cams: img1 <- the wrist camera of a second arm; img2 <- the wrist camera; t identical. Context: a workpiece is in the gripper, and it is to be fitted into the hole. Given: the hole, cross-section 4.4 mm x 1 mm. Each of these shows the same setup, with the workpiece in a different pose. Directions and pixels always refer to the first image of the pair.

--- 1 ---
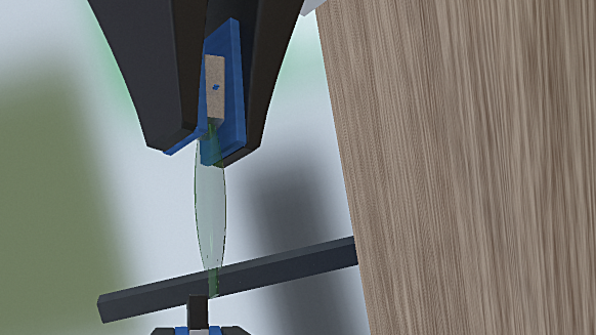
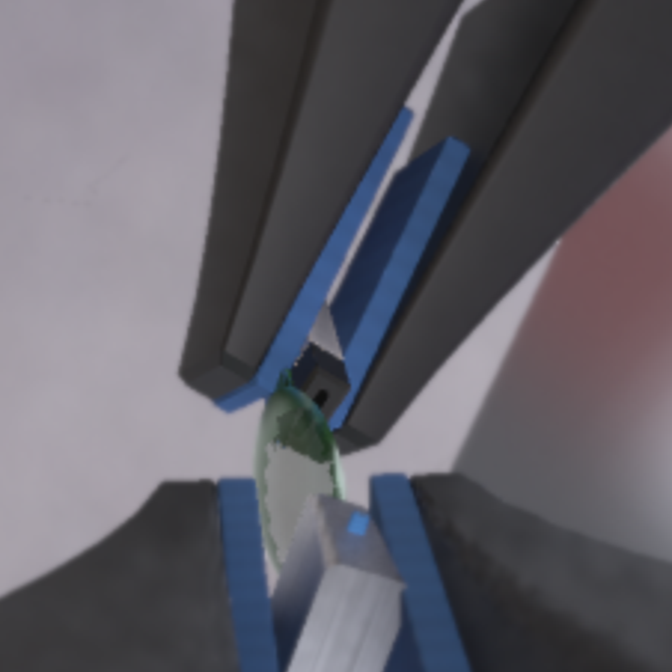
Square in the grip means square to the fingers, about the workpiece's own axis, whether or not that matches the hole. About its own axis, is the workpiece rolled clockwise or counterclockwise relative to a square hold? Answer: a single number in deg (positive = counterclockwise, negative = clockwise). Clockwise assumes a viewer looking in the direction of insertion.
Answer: -19

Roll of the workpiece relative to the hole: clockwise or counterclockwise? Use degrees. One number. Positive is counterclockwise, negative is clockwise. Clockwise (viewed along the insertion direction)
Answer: 14

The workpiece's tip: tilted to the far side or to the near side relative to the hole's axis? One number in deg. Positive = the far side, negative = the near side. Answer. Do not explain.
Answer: 1
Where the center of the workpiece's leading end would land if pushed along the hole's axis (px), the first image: [214, 297]

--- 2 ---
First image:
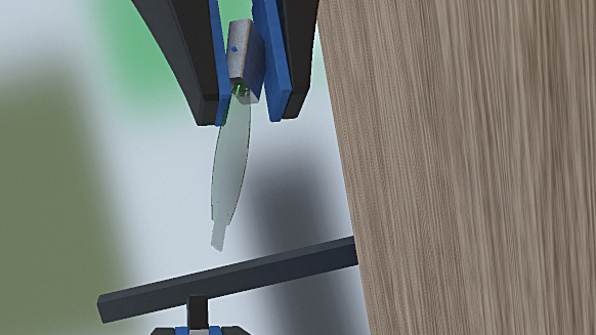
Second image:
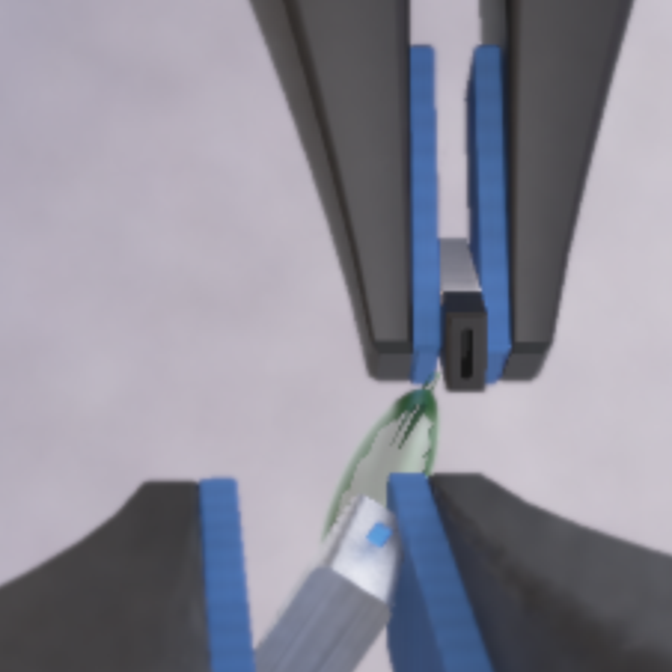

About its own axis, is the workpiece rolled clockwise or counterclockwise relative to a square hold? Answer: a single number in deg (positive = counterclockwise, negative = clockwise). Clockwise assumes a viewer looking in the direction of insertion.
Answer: -31

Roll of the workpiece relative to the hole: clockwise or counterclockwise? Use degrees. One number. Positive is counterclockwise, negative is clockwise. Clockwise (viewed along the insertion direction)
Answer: -31
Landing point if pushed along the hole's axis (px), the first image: [218, 297]

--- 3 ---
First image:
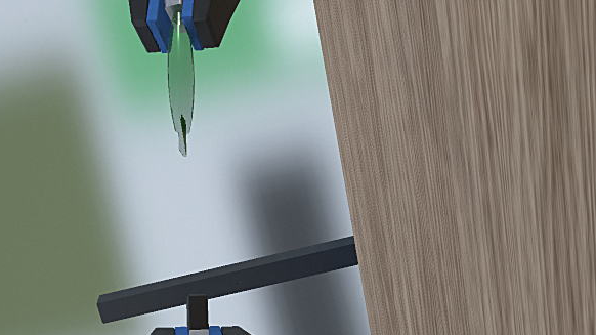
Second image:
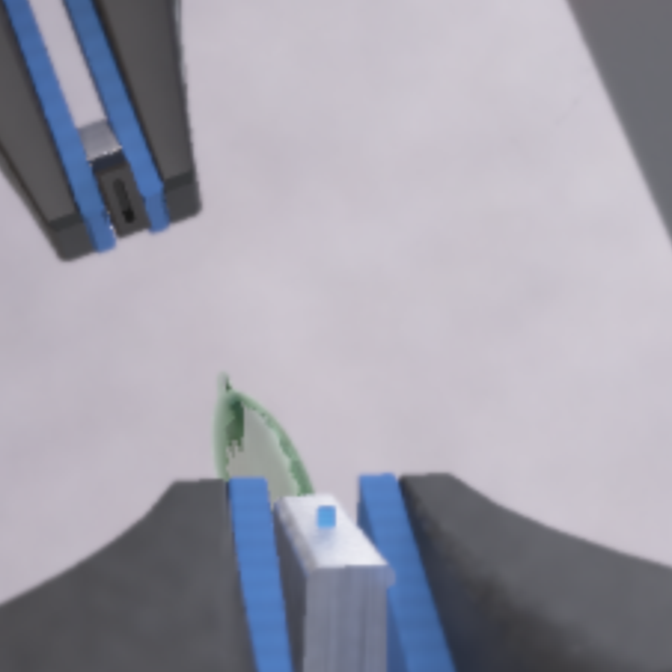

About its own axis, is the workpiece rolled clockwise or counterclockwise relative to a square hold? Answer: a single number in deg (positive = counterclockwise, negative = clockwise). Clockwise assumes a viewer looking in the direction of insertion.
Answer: -2

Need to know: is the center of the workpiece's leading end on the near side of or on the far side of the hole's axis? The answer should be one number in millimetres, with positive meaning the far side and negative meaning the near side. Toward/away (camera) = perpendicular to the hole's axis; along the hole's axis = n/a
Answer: 9.2

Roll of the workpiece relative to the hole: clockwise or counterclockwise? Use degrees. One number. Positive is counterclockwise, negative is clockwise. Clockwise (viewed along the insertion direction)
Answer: -20

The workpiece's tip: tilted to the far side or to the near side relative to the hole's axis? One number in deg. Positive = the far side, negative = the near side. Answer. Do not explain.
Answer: -1
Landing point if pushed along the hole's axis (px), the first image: [187, 309]

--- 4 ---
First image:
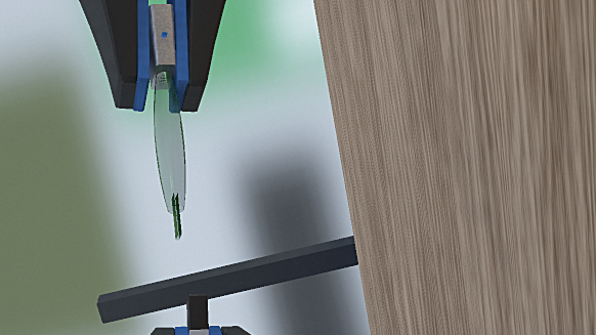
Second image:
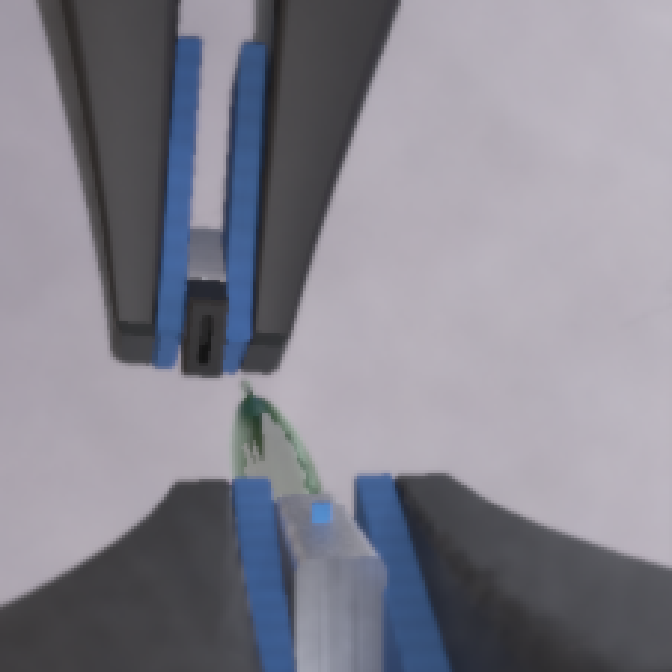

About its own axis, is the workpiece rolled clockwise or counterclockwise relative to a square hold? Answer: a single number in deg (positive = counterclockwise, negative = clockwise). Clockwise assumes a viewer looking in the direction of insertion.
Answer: 0

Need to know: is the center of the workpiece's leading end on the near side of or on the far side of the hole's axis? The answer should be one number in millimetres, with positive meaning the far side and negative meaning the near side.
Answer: 0.9

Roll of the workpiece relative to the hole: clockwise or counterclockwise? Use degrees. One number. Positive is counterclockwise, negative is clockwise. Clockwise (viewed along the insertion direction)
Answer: 6

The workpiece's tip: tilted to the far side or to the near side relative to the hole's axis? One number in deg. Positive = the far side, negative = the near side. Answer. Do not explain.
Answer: 3
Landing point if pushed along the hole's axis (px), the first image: [180, 299]

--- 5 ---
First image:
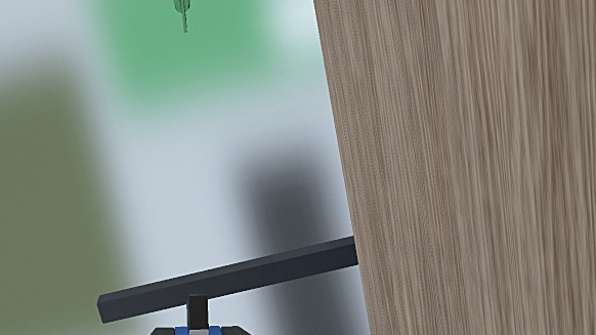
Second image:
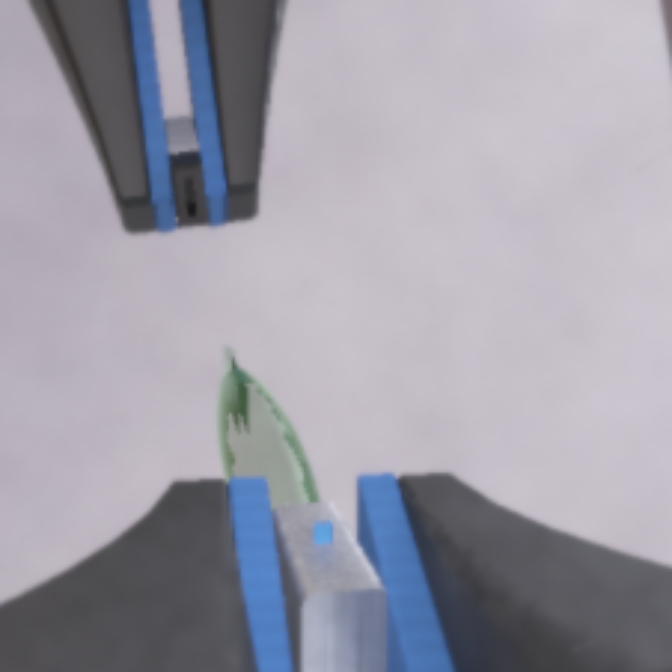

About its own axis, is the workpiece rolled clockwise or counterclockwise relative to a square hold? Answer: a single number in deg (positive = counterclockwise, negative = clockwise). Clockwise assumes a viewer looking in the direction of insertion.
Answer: 0

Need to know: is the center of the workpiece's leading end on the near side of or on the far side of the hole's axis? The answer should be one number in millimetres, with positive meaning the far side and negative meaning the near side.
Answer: -1.2

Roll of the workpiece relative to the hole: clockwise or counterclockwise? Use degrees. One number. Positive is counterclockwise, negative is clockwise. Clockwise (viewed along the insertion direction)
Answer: -5

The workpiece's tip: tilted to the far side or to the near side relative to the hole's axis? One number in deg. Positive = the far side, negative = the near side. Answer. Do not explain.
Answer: -2
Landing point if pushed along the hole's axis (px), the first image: [194, 296]

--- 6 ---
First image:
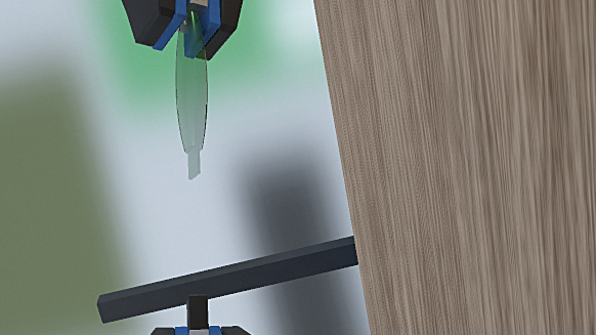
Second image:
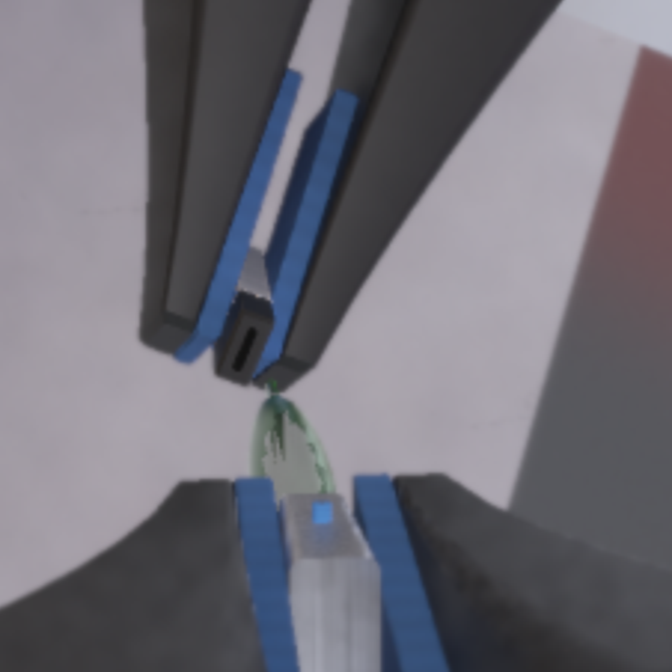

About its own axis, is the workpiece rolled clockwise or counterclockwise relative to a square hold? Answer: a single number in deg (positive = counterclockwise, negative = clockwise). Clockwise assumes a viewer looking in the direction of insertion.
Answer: 0

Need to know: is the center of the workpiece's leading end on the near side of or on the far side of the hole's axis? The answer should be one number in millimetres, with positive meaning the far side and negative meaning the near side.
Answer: -3.3

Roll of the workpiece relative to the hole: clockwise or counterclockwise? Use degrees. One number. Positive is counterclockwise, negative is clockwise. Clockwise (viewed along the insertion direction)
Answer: 23

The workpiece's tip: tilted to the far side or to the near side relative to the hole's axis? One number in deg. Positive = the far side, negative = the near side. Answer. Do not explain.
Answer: 3
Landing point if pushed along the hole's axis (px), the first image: [198, 293]
